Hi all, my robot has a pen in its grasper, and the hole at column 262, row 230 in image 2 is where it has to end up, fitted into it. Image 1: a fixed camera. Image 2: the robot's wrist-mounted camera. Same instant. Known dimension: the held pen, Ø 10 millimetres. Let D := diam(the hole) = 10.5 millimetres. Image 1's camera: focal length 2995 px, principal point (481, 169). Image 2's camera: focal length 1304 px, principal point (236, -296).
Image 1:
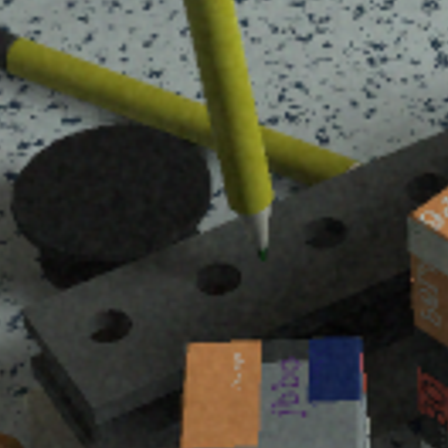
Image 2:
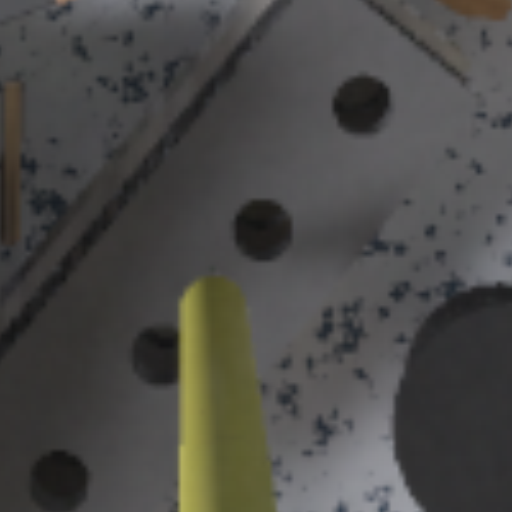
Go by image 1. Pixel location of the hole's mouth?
(217, 278)
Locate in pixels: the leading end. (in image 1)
(263, 260)
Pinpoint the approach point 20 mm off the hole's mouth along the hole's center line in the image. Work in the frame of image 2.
(265, 275)
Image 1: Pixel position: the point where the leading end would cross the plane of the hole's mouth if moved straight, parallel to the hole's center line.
(264, 269)
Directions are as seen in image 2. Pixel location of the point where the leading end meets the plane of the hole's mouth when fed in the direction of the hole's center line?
(211, 265)
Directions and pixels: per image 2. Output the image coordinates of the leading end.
(211, 271)
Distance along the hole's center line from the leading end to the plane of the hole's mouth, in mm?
3 mm
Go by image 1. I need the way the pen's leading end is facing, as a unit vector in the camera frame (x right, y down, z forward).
[0.09, 0.70, 0.71]
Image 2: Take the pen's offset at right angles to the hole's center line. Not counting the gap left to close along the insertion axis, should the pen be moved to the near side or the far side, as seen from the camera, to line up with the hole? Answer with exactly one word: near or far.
near
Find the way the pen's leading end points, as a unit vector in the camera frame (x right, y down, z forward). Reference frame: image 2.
[-0.04, 0.14, 0.99]
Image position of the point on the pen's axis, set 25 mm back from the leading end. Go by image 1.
(246, 181)
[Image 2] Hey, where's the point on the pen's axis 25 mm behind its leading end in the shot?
(214, 320)
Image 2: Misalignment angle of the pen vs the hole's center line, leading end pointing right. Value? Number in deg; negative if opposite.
-2
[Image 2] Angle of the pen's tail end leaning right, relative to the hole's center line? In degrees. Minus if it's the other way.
+2
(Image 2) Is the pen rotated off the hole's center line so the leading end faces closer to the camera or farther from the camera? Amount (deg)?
5° farther
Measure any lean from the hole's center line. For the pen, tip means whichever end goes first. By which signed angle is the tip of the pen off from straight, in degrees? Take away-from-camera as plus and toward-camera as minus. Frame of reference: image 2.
+5°
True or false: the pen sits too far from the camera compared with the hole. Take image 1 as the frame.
True
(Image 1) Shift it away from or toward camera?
Toward
